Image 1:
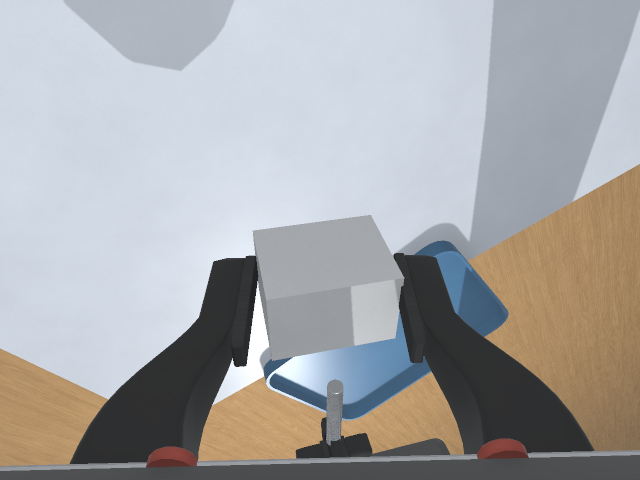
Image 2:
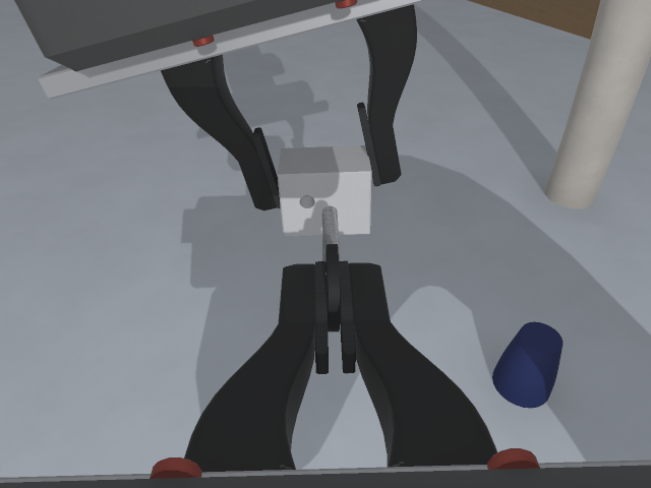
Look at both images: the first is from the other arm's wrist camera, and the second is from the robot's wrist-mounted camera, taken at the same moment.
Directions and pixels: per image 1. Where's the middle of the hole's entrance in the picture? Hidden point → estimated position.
(301, 323)

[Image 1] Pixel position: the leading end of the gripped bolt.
(335, 386)

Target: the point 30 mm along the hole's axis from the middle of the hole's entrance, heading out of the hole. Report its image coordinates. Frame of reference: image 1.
(304, 400)

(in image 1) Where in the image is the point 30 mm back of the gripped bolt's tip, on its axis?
(333, 451)

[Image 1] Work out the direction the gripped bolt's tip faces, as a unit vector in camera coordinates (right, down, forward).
[0.01, -0.78, -0.62]

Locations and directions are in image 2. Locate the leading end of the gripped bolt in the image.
(329, 212)

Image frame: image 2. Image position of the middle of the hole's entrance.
(307, 202)

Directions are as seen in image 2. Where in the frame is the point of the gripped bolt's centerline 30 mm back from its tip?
(332, 287)

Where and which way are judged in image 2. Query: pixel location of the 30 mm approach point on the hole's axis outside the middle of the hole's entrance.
(304, 264)

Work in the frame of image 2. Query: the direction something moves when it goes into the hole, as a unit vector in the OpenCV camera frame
[-0.02, -0.57, 0.82]

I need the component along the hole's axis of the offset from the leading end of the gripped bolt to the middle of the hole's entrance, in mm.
16.6 mm

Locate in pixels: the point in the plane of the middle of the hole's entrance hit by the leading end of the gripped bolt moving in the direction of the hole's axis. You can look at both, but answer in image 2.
(328, 181)

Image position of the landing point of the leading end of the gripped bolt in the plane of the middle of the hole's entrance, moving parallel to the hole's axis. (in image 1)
(336, 340)

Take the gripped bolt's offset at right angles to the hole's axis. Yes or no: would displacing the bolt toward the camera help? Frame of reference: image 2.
No

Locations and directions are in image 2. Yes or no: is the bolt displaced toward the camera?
Yes

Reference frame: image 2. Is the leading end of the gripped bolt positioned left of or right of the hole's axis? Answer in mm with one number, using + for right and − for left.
6.1

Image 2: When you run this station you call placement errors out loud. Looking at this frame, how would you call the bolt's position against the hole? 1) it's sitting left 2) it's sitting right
2

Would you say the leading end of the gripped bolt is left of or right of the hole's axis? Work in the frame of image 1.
right

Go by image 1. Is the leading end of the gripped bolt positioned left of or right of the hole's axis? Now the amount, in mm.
right, 7.7 mm
